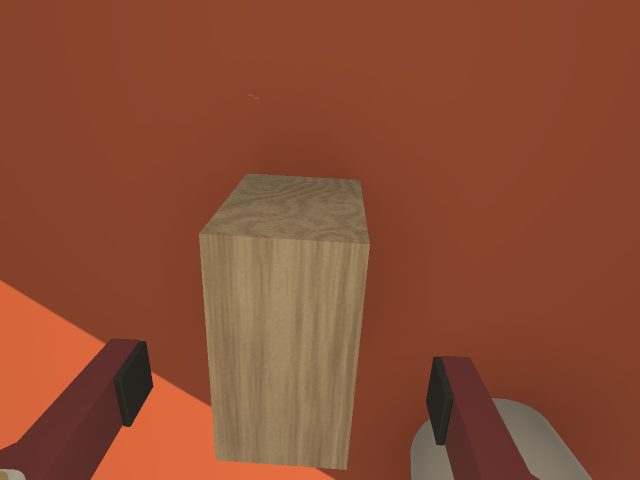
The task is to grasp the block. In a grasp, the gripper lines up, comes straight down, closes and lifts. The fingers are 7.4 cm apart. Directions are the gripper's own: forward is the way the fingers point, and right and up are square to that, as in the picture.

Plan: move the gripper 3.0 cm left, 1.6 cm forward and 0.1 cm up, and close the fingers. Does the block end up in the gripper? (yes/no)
no

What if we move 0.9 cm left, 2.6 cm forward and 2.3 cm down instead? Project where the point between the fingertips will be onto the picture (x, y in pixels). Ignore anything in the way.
(270, 370)

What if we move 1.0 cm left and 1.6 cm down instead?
(252, 413)

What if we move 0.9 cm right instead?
(321, 372)

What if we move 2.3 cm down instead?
(288, 433)

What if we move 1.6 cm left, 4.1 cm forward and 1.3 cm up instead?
(255, 255)

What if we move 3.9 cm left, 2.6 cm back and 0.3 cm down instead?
(91, 456)

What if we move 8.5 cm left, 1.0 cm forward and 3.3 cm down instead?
(29, 418)
